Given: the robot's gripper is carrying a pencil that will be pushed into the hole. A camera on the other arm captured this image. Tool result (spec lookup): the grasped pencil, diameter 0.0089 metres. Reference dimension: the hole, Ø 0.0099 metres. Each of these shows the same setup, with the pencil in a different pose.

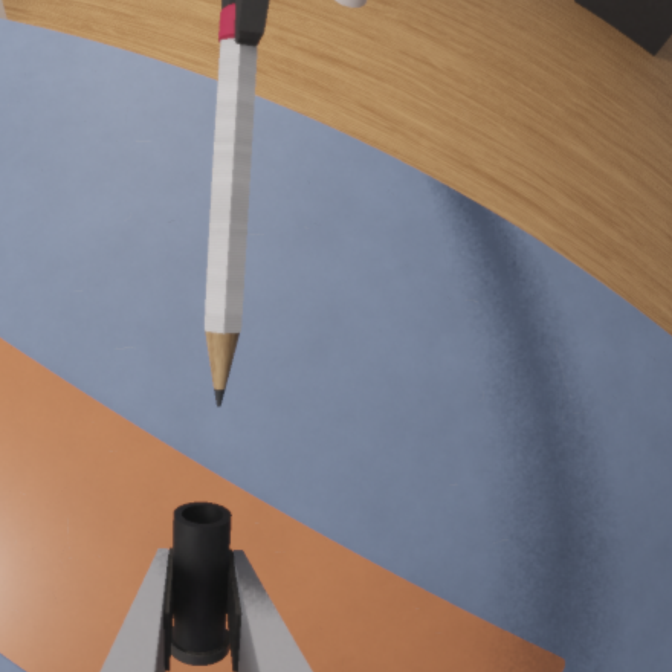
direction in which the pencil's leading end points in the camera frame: [-0.06, 0.97, 0.24]

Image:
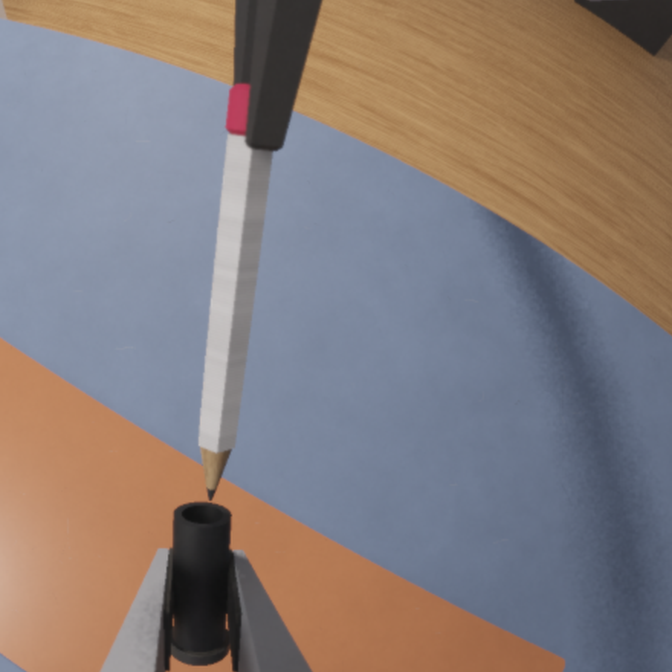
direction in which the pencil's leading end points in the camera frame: [-0.11, 0.88, 0.47]

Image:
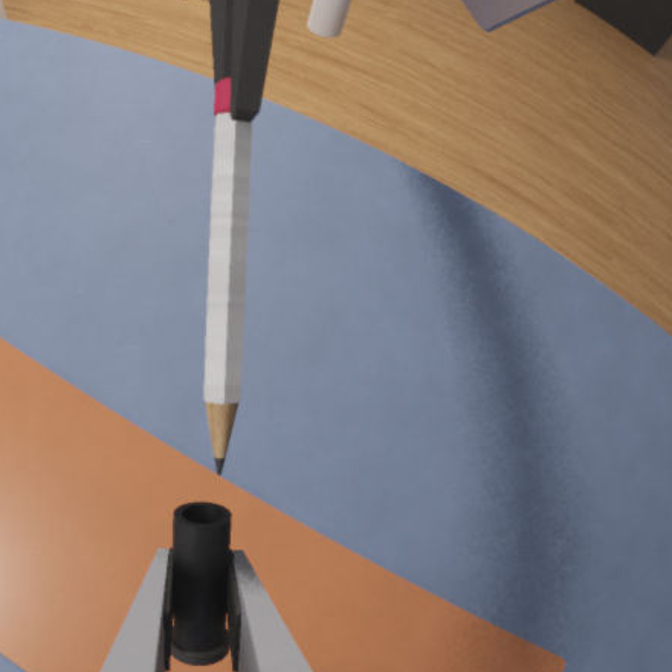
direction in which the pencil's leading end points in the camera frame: [-0.04, 0.99, 0.14]

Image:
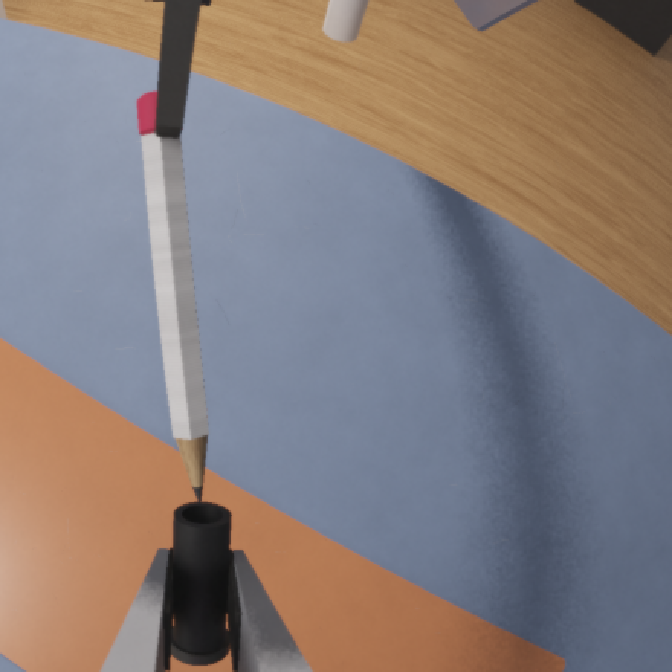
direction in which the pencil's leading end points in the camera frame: [0.08, 0.96, 0.27]

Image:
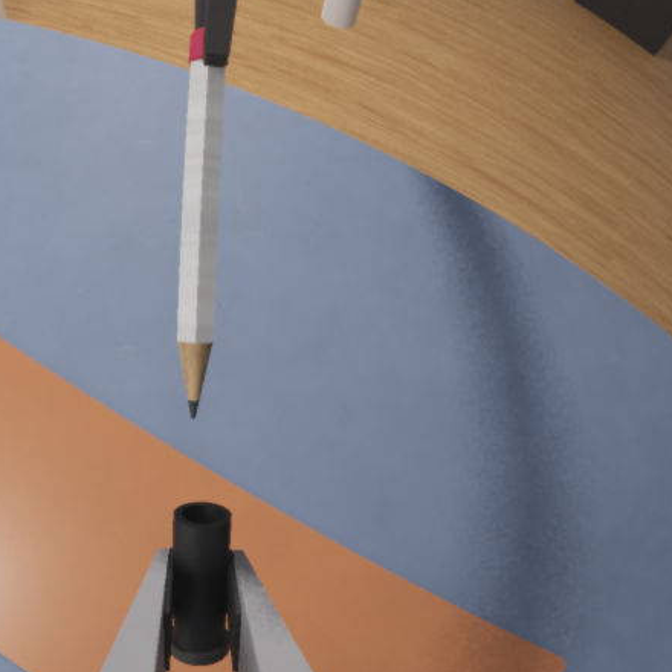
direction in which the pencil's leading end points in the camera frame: [-0.04, 0.99, 0.15]

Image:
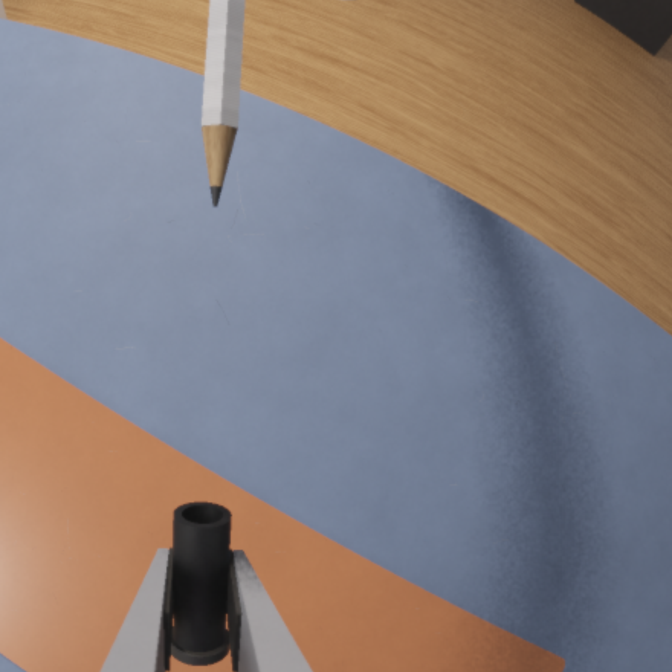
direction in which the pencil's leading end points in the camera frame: [-0.05, 0.98, 0.20]

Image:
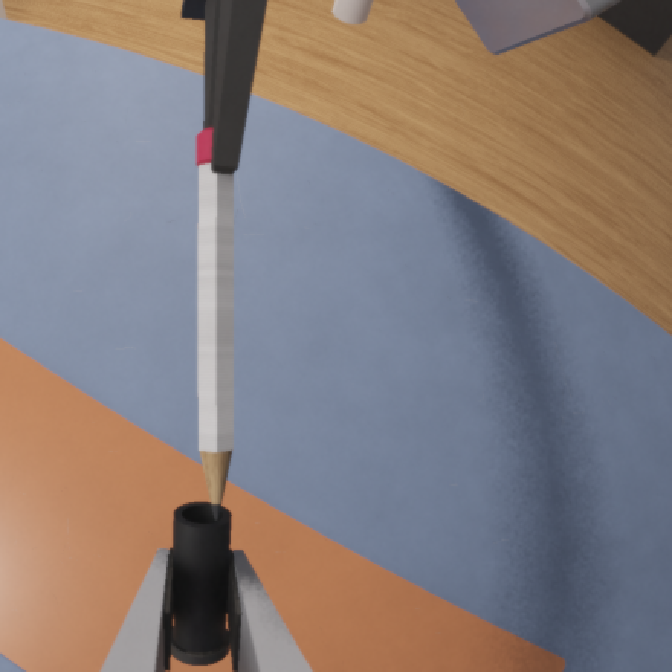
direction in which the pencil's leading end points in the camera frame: [0.00, 1.00, 0.08]

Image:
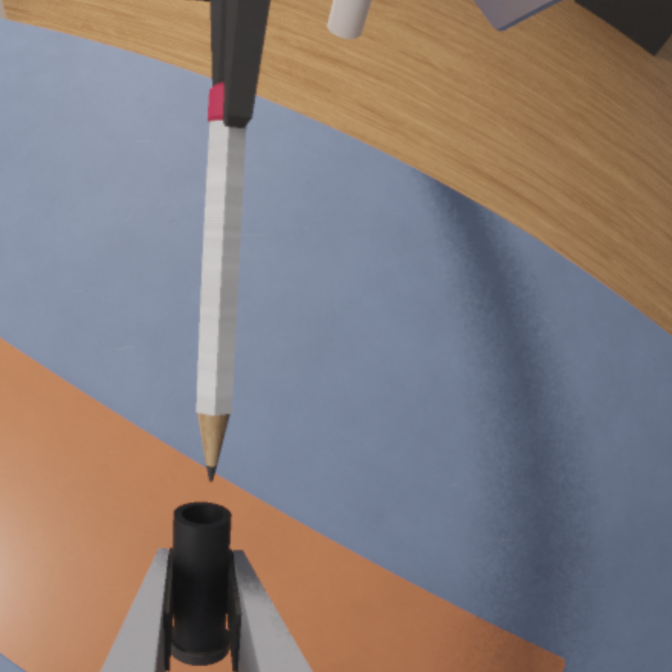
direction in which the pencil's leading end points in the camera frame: [-0.05, 0.98, 0.20]
